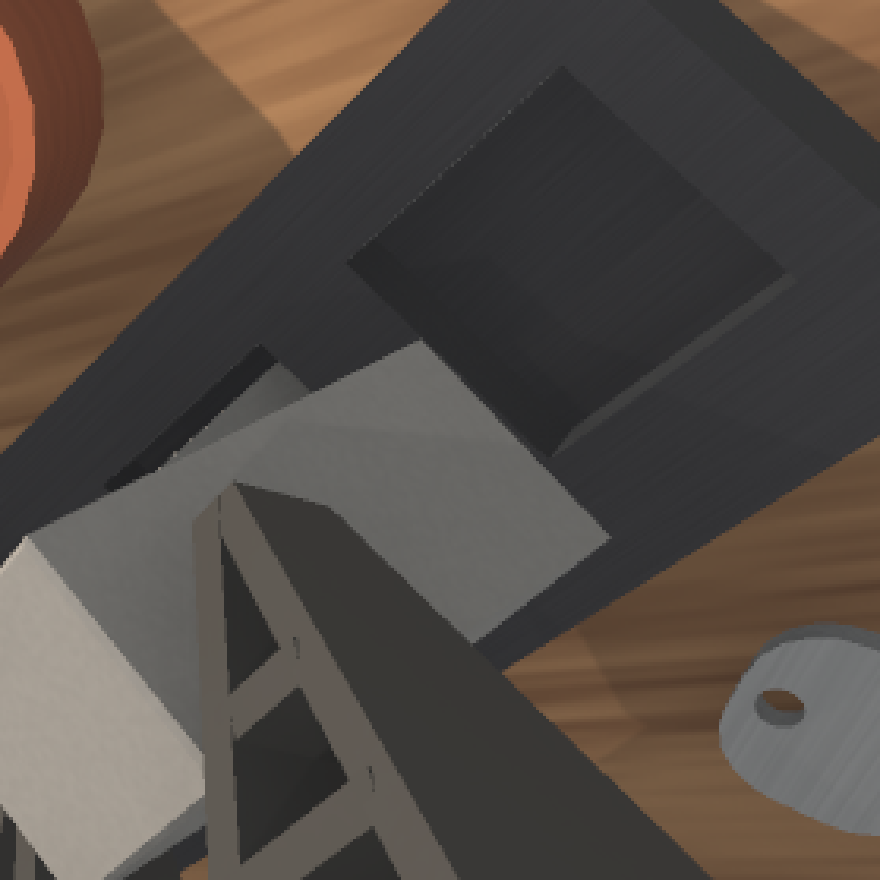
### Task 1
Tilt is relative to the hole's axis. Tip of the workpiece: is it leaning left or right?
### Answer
Right.
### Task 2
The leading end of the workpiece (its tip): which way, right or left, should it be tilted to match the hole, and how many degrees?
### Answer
Left, 14°
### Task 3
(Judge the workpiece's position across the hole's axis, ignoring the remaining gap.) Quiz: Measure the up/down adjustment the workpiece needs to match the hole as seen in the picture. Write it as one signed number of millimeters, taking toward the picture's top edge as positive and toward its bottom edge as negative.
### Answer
+11.2 mm
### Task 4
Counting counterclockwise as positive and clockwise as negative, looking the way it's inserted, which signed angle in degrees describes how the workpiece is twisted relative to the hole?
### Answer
5°
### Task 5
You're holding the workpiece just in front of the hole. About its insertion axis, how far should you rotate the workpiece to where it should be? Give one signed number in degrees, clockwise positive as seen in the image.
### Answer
+5°
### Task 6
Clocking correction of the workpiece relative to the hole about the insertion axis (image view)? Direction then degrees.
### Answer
CW 5 deg
